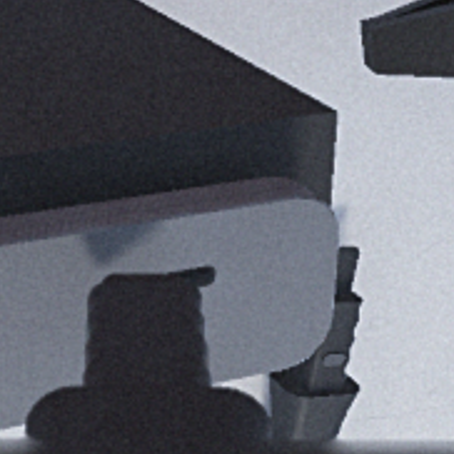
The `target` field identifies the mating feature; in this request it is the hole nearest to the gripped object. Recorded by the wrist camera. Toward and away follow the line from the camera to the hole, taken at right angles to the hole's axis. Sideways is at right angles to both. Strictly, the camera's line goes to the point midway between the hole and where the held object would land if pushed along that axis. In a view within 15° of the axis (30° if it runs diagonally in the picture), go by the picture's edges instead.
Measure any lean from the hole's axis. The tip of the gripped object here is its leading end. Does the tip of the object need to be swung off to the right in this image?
No.
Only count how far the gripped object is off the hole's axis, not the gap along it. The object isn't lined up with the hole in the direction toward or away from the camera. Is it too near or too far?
Too near
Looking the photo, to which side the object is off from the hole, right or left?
Left
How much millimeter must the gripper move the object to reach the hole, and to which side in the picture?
3.3 mm to the right
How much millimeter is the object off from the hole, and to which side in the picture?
3.3 mm to the left
